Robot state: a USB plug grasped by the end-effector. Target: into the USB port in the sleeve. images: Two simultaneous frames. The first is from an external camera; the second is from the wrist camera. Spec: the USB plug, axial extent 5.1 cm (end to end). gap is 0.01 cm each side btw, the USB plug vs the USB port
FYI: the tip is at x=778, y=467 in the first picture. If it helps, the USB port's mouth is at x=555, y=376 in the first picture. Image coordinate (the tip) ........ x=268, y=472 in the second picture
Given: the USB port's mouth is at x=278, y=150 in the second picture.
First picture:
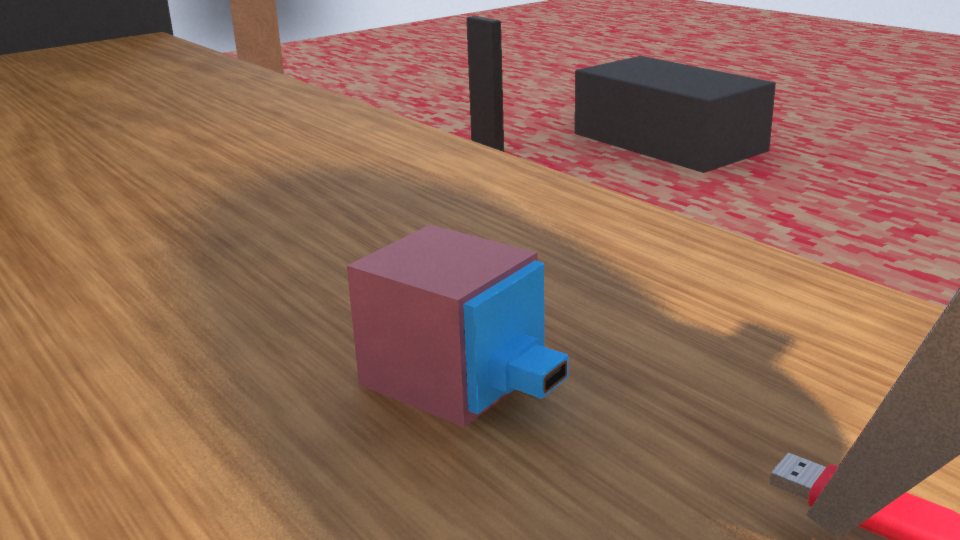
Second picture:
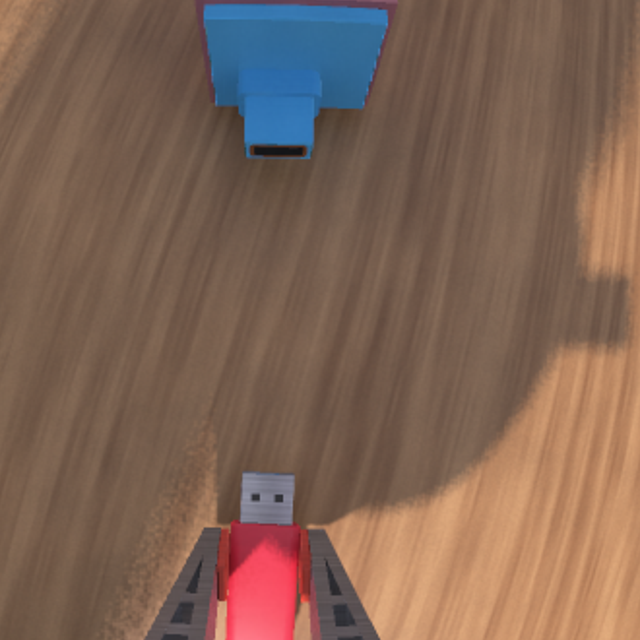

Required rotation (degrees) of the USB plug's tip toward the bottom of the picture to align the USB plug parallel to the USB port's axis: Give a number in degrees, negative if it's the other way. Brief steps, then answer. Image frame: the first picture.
Tip at x=778, y=467
30 mm back along its center line: x=884, y=510
If it were straight, that would be at x=885, y=505
The difference has a component of 4.6 px toward the bottom of the picture
At about 3.7 px/mm, that's 4.6 / 3.7 = 1.2 mm
Its back end leans asin(1.2 / 30) = 2° that way, so its tip points toward the top of the picture
So: +2
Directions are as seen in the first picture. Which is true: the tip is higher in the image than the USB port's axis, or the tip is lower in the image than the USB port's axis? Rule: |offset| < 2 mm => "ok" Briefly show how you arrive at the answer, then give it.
Tip at x=778, y=467, USB port at x=555, y=376
Gap along the axis ≈ 77.6 mm
Pushed straight in, it lands at x=553, y=388
Its miss has a component of 12.1 px toward the bottom of the picture
Scale that way ≈ 2.99 px/mm
Offset = 12.1 / 2.99 = 4.0 mm
So: Lower
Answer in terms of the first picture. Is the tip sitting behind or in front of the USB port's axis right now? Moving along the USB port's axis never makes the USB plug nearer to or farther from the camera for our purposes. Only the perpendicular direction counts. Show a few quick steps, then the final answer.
The first picture: tip at x=778, y=467, USB port at x=555, y=376
The second picture: tip at x=268, y=472, USB port at x=278, y=150
Let g be the gap along the axis, d the offset away from the first picture's camera, and s the offset downward in the first picture
s ≈ 4.1 mm
In the first picture it looks 69.3 mm out along the axis: 0.88 g + 0.47 d = 69.3
In the second picture it looks -1.4 mm across the axis (right is positive): 0.8 d - 0.6 s = -1.4
Solving: g = 78.0 mm, d = 1.3 mm
So: Behind
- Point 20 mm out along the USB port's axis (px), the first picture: x=607, y=394
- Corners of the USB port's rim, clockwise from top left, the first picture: x=545, y=378, x=565, y=362, x=565, y=374, x=545, y=390
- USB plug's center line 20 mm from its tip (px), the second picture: x=263, y=555
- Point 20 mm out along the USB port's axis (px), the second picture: x=277, y=226
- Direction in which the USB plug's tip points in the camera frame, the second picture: [0.05, -0.99, 0.16]
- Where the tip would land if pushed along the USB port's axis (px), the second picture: x=272, y=157
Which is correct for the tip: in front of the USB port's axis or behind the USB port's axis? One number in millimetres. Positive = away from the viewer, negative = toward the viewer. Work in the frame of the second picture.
+4.0
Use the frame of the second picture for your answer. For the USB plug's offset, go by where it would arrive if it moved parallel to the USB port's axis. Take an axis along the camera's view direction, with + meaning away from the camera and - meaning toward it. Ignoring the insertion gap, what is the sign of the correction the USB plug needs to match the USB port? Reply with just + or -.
-
